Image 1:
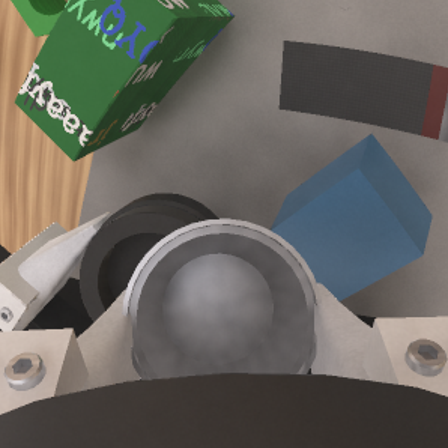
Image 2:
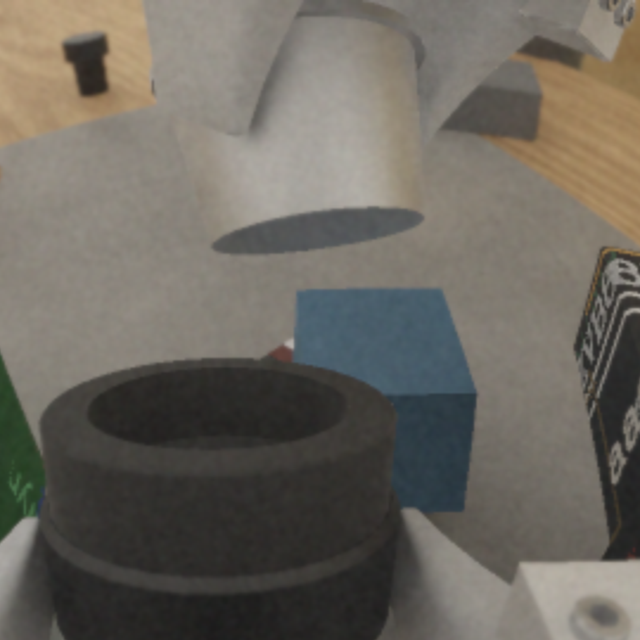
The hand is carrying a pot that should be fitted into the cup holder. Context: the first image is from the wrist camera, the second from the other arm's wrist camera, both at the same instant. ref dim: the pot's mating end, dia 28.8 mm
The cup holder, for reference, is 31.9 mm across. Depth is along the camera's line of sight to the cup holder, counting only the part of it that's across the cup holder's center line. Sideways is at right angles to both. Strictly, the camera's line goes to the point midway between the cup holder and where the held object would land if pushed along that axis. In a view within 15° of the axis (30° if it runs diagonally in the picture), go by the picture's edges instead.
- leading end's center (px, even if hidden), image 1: (217, 309)
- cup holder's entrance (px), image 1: (150, 287)
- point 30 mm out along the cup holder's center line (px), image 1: (126, 331)
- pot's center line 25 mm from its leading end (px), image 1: (223, 320)
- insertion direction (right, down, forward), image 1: [0.01, -0.44, 0.90]
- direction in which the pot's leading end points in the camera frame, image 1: [-0.09, -0.15, 0.99]
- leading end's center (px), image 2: (318, 232)
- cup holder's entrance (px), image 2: (217, 401)
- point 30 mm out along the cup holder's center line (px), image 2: (213, 152)
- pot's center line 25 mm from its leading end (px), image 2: (288, 68)
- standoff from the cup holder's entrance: 19 mm
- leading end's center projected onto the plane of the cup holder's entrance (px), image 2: (314, 368)
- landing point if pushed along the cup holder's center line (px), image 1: (221, 283)
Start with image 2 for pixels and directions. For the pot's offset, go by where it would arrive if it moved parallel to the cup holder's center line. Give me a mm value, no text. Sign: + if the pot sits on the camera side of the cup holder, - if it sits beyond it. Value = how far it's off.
-16
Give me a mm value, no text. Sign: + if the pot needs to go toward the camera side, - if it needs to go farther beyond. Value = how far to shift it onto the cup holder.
16
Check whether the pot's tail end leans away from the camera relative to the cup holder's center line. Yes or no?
yes
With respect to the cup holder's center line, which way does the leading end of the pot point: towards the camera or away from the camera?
towards
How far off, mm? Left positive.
-13 mm
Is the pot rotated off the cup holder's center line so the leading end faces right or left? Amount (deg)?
right, 9 degrees
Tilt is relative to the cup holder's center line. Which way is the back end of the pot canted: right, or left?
It's canted left.
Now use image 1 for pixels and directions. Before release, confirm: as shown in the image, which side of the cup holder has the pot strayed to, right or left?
Right
